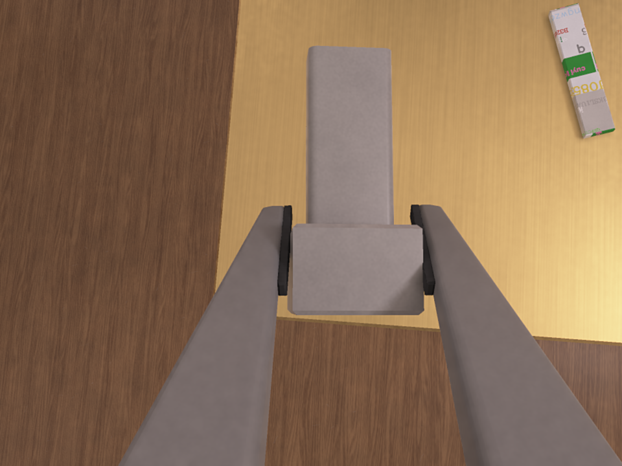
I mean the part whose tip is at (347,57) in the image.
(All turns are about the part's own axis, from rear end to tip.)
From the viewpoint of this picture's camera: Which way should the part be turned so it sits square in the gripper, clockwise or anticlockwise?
anticlockwise

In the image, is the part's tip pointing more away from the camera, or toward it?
away
